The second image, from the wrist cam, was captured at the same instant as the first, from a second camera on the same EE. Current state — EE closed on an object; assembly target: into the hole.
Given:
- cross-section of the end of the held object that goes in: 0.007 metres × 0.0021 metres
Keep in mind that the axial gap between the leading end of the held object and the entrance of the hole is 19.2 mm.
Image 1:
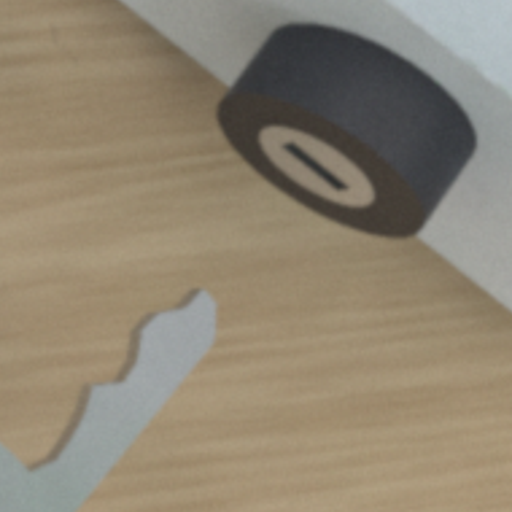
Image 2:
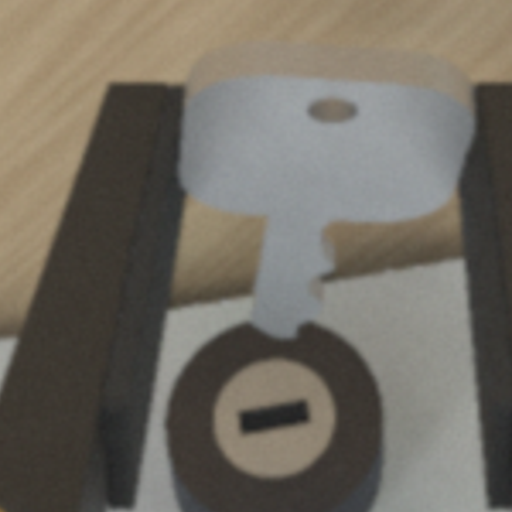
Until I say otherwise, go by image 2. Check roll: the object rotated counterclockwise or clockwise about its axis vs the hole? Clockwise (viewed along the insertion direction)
Clockwise
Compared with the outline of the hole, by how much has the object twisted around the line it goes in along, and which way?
Clockwise, 11°.
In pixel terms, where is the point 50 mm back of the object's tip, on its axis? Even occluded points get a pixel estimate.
x=338, y=65
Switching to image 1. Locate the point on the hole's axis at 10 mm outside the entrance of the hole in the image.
x=263, y=238
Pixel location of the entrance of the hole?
x=315, y=166
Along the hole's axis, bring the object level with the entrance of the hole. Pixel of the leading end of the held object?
x=304, y=156
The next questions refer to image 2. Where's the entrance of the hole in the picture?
x=274, y=417
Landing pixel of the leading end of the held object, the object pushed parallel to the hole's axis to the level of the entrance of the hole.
x=289, y=418
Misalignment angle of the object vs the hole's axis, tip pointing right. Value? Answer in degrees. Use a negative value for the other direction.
-6
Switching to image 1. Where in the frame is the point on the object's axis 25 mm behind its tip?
x=53, y=475
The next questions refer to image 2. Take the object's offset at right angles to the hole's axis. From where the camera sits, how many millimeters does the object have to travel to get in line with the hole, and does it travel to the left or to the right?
1.7 mm, to the left
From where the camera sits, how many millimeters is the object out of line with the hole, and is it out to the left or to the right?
1.7 mm, to the right
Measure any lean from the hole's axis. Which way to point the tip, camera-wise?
Toward the camera.
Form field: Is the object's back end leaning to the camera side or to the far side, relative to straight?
The back end leans 7° to the camera side.
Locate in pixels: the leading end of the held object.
x=284, y=327
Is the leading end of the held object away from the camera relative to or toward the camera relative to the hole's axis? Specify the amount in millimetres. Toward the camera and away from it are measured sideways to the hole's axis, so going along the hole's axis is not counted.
Toward, 0.3 mm
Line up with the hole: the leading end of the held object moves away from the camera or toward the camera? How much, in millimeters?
Away, 0.3 mm
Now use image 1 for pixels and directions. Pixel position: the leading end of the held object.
x=203, y=295
